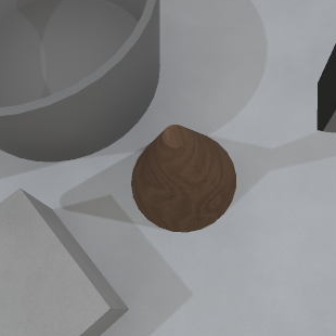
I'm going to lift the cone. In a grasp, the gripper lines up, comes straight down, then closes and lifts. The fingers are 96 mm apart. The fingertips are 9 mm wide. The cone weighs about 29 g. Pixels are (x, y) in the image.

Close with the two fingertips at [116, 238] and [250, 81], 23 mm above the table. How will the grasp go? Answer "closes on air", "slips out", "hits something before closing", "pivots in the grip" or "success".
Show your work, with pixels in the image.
Way in: clear.
The fingers overlap it by 32 mm from their tips.
Width at the pads: 34 mm
Once gripped, the pads press on it about 20° from head-on.
Weight: about 29 g
Center of mass: [181, 168], 0 mm horizontally from the middle of where it's gripped
The pads can hold that.
Answer: success
